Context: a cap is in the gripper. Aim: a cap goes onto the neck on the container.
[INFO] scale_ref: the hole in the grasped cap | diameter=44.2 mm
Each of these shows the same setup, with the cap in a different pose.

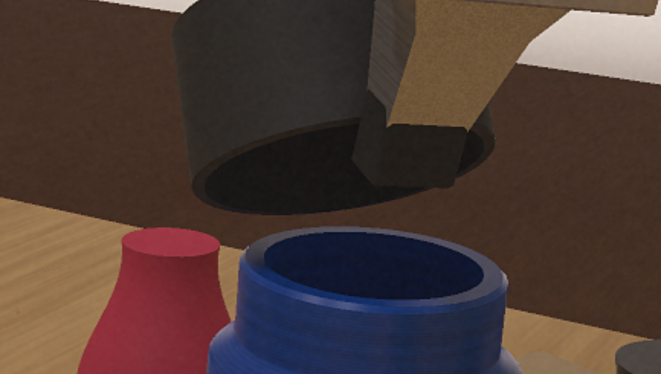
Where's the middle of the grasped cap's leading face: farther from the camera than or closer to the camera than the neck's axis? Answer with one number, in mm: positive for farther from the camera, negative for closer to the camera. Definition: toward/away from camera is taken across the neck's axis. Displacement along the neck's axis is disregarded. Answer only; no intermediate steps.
-3.2

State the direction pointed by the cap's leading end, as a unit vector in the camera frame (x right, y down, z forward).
[0.14, 0.94, -0.30]

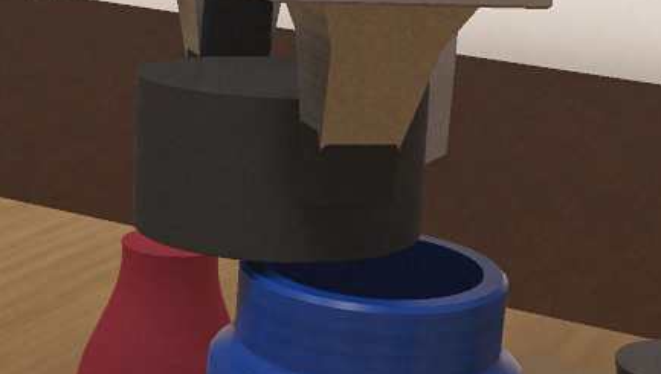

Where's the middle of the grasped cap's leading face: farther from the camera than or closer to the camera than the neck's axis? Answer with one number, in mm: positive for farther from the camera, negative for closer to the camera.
11.3

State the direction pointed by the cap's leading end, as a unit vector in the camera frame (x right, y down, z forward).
[-0.04, 0.98, 0.19]

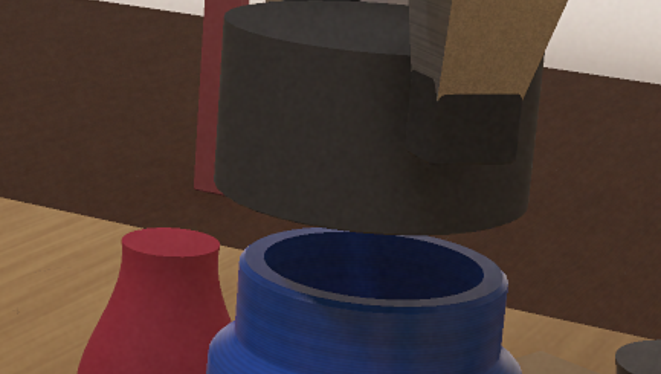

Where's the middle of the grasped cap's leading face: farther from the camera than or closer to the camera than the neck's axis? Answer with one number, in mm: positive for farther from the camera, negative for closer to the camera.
-8.6

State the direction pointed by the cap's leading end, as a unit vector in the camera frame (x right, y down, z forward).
[-0.07, 0.97, 0.24]
